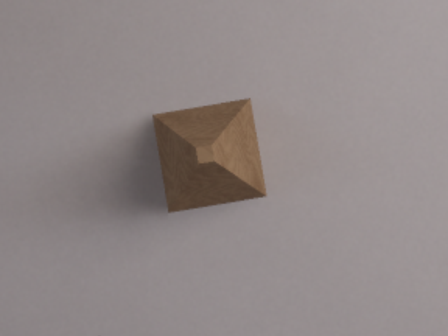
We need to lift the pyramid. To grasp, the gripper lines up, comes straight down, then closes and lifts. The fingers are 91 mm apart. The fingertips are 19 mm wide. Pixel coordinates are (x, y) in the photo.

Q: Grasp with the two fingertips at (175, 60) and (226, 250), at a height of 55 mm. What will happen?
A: It's held firmly, and lifts cleanly.
